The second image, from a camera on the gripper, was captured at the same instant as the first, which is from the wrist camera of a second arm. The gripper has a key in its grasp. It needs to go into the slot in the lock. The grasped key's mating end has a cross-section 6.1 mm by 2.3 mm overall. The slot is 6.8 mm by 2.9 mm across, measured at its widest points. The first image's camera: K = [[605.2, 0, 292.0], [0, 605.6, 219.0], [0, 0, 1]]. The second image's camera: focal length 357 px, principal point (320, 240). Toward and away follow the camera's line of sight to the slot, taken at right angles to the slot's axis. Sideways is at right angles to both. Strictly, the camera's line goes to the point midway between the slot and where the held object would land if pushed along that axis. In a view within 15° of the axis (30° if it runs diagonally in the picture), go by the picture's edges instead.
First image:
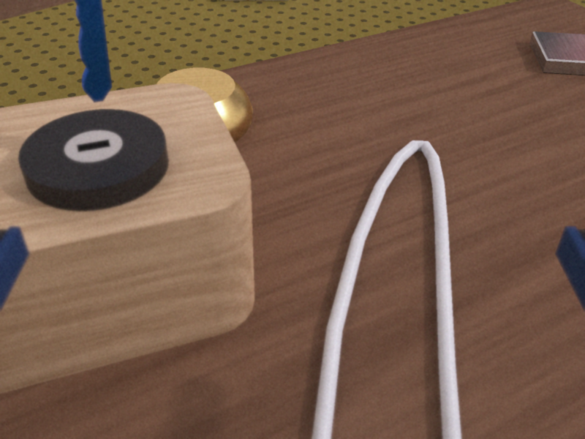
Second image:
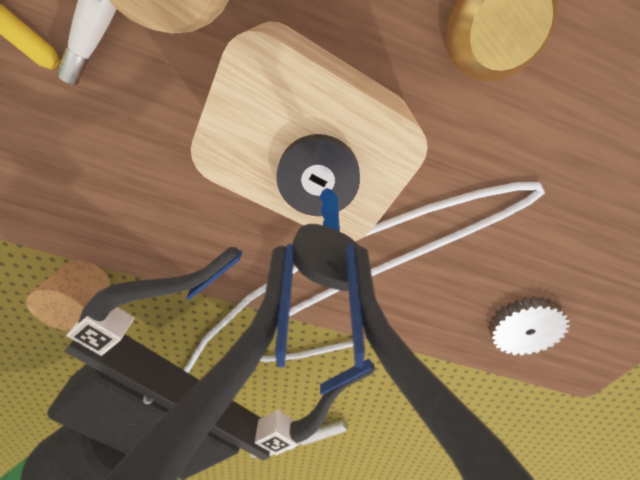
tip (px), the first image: (97, 98)
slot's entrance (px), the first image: (93, 145)
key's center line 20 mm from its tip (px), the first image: (84, 6)
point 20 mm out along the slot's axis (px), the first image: (73, 60)
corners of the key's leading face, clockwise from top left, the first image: (92, 96), (100, 95), (103, 101), (94, 102)
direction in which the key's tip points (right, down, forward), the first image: [-0.09, 0.74, 0.67]
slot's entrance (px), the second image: (318, 180)
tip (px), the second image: (327, 191)
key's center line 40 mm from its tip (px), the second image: (330, 272)
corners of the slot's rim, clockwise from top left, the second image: (311, 173), (328, 181), (324, 187), (308, 179)
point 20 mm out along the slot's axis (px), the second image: (315, 207)
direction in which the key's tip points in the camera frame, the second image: [0.00, -0.63, 0.78]
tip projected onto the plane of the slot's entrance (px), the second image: (328, 179)
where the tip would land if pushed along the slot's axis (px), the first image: (106, 137)

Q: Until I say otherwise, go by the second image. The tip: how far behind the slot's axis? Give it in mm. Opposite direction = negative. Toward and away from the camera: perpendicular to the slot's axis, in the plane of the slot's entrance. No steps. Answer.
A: -0.9

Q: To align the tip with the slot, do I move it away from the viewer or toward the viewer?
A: away

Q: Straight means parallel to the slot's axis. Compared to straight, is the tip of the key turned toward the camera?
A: Yes

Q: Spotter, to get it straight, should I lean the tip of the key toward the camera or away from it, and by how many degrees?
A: Away from the camera, 3°

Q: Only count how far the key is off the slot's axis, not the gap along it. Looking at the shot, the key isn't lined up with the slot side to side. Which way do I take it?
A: Left

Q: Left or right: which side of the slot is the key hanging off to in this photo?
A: right

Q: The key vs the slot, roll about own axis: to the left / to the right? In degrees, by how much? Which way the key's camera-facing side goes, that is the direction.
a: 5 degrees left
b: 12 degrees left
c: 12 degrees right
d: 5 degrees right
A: a

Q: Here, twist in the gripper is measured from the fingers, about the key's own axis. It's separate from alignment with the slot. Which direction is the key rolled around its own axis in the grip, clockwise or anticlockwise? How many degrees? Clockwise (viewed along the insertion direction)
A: clockwise, 24 degrees

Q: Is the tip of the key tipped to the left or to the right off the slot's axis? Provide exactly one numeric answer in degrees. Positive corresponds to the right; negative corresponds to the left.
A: -2

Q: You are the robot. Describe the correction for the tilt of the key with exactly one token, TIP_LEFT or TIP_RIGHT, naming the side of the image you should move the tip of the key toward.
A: TIP_RIGHT
